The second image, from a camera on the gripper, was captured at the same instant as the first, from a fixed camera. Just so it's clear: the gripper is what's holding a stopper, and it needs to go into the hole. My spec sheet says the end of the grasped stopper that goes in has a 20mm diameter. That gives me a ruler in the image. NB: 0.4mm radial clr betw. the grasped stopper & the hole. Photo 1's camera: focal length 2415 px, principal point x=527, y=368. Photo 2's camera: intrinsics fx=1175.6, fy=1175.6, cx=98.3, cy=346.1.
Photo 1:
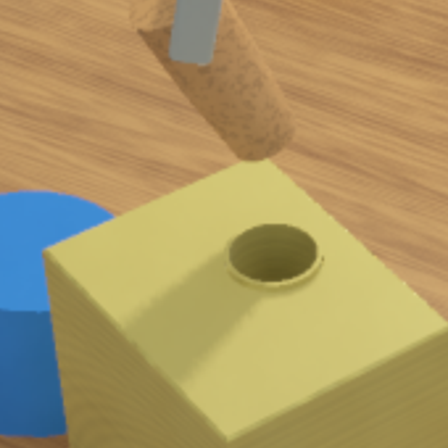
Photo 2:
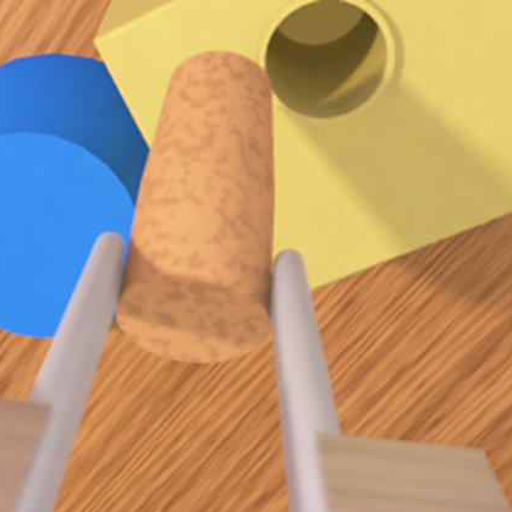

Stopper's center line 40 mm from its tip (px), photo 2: x=195, y=292

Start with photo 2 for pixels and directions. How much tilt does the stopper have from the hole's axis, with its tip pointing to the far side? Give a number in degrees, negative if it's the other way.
-25.1
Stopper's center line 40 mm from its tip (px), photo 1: x=181, y=12
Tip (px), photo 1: x=266, y=137
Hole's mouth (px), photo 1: x=273, y=252
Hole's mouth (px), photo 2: x=325, y=60
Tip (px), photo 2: x=220, y=90

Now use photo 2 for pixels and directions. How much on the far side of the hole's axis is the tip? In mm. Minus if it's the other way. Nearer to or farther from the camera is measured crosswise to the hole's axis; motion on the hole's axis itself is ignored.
-2.5

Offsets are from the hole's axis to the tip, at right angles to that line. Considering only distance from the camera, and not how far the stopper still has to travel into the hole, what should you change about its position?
Move it farther from the camera
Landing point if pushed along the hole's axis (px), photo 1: x=269, y=204

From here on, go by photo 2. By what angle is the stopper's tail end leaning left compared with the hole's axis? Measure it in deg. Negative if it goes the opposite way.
4.0
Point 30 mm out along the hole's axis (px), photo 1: x=267, y=152
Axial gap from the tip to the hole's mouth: 20.5 mm
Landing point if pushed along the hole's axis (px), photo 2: x=224, y=51
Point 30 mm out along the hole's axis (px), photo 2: x=333, y=121
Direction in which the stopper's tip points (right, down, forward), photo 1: [0.40, 0.63, 0.67]
